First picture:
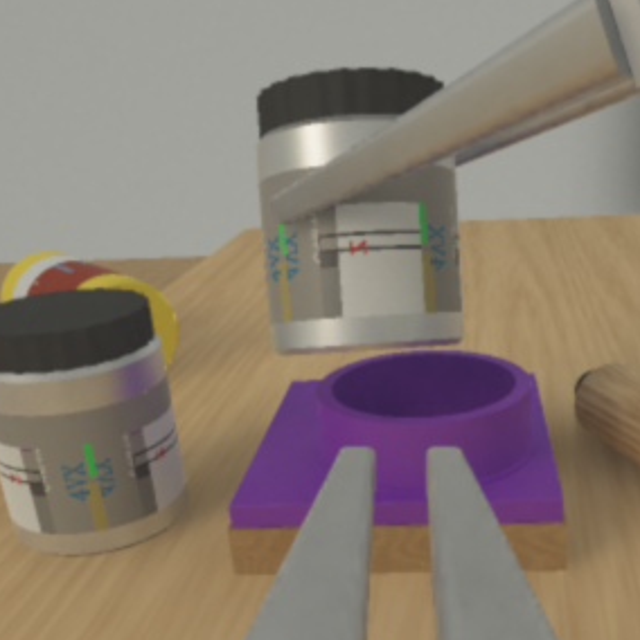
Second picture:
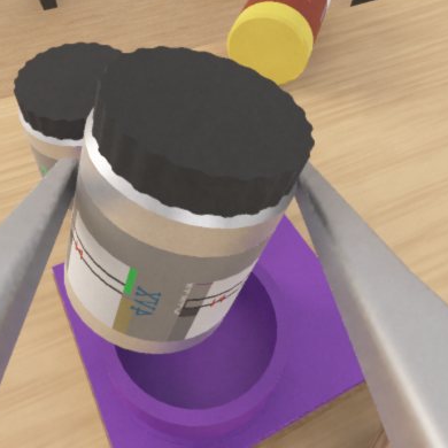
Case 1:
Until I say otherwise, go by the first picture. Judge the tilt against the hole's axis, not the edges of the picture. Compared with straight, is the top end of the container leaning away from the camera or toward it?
Away
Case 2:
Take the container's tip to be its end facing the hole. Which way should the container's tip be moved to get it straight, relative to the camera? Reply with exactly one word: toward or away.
away
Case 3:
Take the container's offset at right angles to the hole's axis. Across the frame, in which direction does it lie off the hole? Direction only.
left
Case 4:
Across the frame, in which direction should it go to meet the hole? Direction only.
right
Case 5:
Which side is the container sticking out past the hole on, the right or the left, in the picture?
left
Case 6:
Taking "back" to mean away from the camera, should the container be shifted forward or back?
back
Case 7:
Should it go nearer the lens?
No
